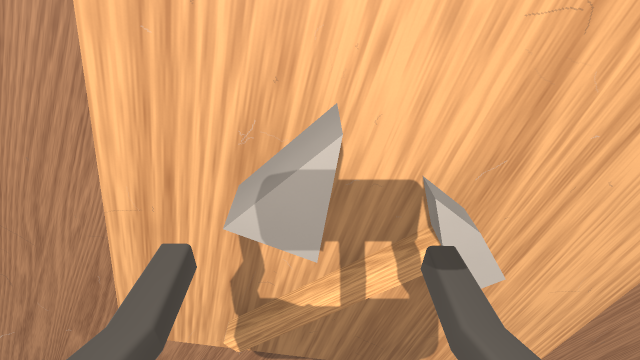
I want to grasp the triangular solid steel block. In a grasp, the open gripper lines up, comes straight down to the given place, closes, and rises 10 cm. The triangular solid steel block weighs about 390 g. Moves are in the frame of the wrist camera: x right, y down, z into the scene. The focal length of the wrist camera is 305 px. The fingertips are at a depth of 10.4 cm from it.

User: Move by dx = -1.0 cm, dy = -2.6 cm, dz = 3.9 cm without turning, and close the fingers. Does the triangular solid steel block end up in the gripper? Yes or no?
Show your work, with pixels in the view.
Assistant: Open fingertips: (207, 180) and (374, 182)
Their height above the table: 1.5 cm
Way in: clear.
The fingers overlap it by 1.9 cm from their tips.
Width at the pads: 3.1 cm
Once gripped, the pads press on it about 20° from head-on.
Weight: about 390 g
Center of mass: (294, 191), 0.5 cm horizontally from the middle of where it's gripped
The pads can hold that.
Answer: Yes
